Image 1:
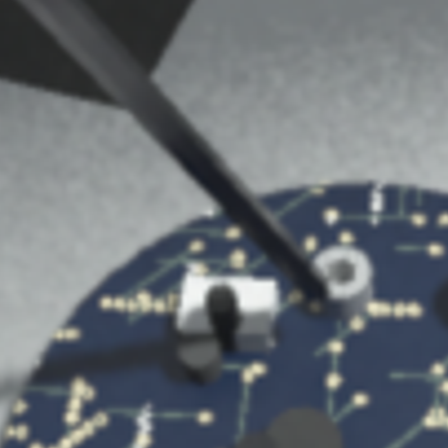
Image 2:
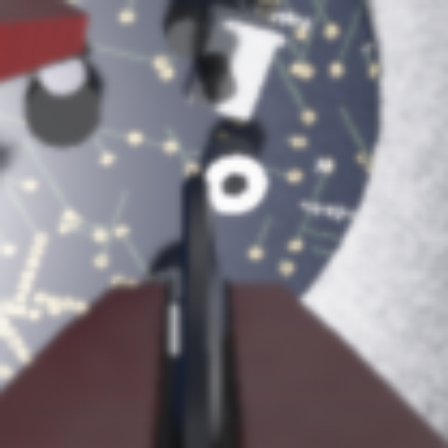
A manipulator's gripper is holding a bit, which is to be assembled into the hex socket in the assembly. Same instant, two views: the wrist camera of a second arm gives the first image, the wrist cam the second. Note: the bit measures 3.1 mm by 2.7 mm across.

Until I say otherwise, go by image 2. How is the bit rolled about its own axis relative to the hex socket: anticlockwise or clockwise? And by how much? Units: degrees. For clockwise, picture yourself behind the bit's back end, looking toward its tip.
Can't tell exactly from this view: somewhere between 6° clockwise and 30° anticlockwise. A closer look or another angle would help.

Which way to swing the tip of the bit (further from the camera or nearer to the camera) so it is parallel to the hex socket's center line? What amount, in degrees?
Nearer, 17°

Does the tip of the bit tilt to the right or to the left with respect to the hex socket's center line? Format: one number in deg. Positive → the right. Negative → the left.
+3

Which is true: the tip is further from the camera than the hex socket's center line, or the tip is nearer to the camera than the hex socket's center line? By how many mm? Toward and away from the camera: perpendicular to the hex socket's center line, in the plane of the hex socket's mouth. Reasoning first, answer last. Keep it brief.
Image 2: tip at (197,183), hex socket at (234,185)
Image 1: tip at (318,289), hex socket at (340,271)
Let g be the gap along the axis, d the offset away from image 2's camera, and s the offset to the right in image 2
s ≈ -3.5 mm
In image 2 it looks -1.2 mm out along the axis: 0.51 g + 0.86 d + 0.02 s = -1.2
In image 1 it looks -2.4 mm across the axis (right is positive): 0.92 d - 0.38 s = -2.4
Solving: g = 4.6 mm, d = -4.1 mm
Answer: Nearer, 4.1 mm
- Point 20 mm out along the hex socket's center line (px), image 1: (327,158)
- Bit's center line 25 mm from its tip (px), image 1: (229,192)
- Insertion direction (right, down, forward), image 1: [0.09, 0.66, 0.74]
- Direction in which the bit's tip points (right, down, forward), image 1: [0.33, 0.48, 0.81]
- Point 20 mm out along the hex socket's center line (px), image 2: (267,292)
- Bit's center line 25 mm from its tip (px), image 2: (197,252)
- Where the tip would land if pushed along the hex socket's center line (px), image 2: (191,161)
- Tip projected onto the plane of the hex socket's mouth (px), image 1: (321,313)

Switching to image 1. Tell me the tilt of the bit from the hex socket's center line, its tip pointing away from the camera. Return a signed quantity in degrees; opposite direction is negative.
+10

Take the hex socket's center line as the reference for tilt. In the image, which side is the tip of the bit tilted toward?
Right

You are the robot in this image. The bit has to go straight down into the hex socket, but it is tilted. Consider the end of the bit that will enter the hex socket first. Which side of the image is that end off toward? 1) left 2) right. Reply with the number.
2

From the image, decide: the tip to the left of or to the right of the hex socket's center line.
Left

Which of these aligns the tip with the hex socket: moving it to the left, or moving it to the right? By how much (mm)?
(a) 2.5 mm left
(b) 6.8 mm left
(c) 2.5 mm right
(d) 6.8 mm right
c
